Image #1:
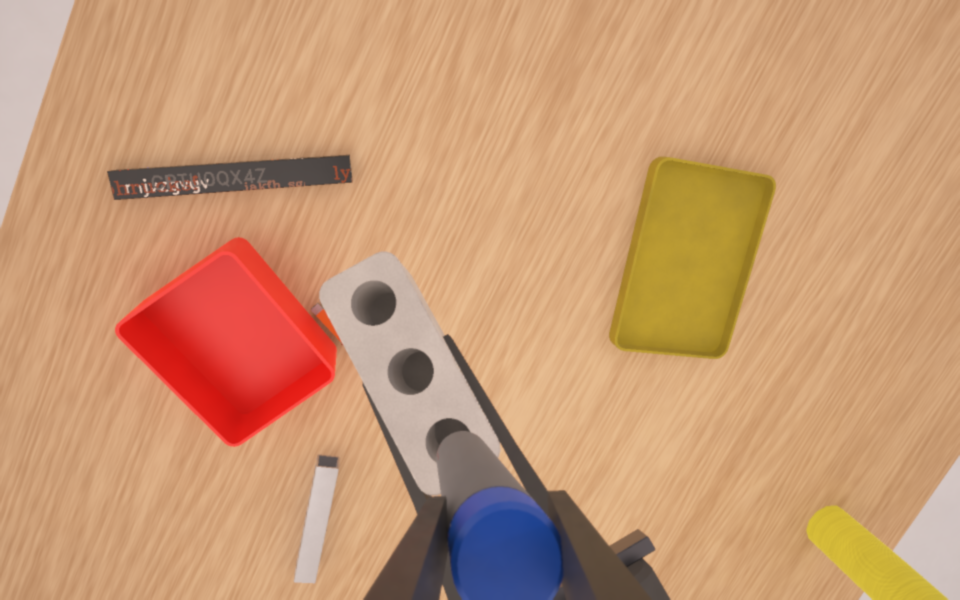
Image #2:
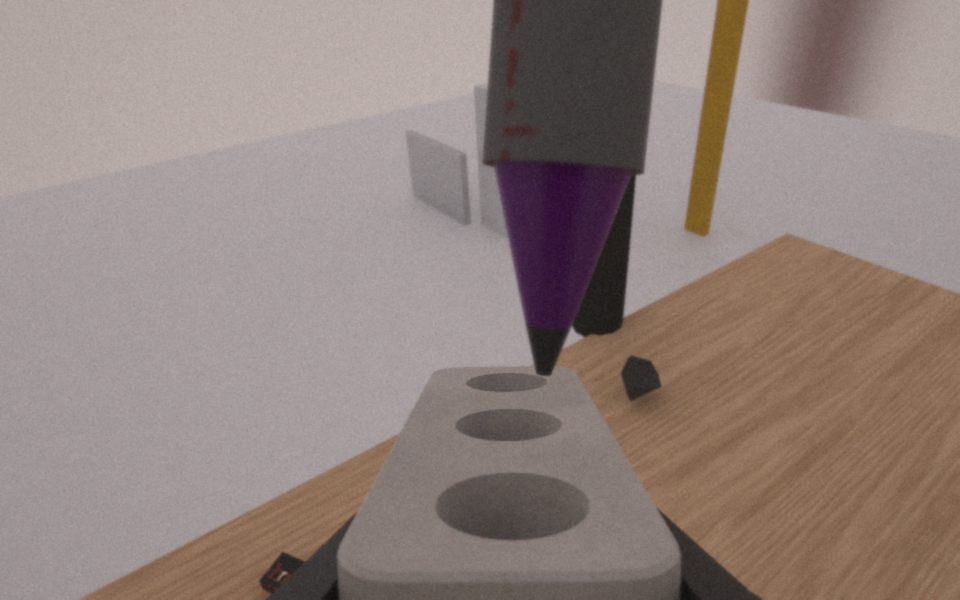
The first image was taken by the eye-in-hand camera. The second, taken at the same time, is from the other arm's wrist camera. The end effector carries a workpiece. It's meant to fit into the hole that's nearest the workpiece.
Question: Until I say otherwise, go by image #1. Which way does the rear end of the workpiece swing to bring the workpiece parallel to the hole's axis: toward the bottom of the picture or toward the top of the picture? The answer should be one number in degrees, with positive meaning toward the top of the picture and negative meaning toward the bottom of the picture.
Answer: -0.1
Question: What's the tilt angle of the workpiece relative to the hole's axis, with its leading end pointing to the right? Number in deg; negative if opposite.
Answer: -6.4
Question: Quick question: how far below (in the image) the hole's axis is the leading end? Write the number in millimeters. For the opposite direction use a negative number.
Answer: 0.5
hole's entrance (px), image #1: (448, 442)
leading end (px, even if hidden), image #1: (458, 448)
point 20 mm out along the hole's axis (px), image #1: (445, 448)
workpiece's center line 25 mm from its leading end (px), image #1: (463, 458)
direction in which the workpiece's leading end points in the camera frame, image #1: [-0.10, 0.13, 0.99]
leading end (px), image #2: (543, 373)
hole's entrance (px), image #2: (512, 502)
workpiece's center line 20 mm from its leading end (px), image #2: (558, 207)
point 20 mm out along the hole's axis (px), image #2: (508, 348)
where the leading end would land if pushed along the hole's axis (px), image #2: (546, 511)
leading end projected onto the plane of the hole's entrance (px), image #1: (460, 443)
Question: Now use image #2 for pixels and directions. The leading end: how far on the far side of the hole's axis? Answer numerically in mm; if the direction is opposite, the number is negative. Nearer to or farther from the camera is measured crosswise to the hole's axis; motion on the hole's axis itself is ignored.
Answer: -2.7
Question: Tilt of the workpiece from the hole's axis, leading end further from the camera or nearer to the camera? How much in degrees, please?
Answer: further, 2.9 degrees
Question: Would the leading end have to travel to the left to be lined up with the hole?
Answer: yes
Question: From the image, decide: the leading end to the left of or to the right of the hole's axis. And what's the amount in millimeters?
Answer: right, 4.2 mm
